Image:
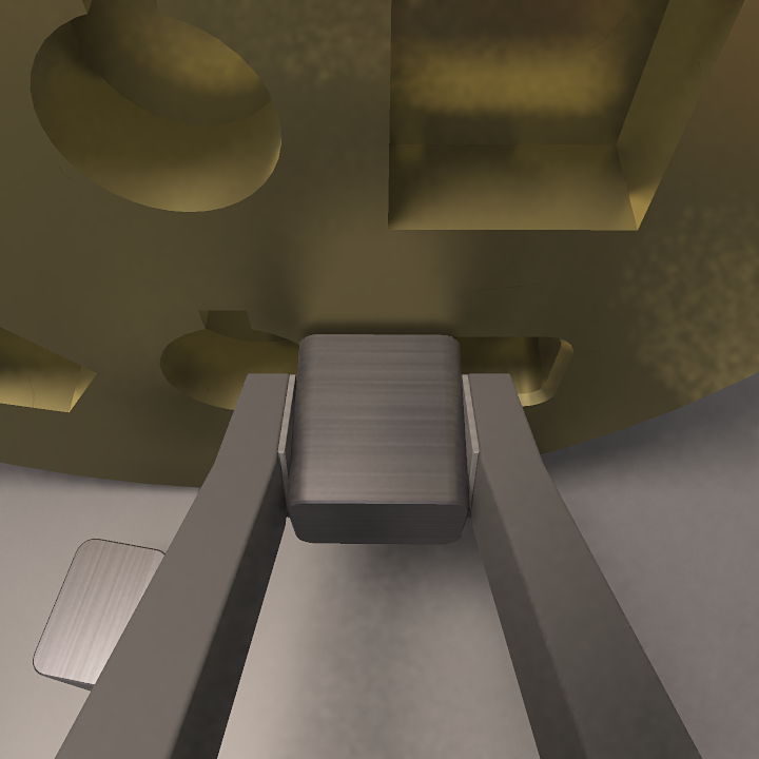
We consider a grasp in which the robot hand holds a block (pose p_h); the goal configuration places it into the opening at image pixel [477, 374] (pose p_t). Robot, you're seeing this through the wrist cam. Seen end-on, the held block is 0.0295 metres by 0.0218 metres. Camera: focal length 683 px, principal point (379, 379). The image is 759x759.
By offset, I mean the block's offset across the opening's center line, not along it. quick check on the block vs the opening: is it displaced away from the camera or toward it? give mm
toward the camera, 7.1 mm

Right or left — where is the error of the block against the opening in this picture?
Left
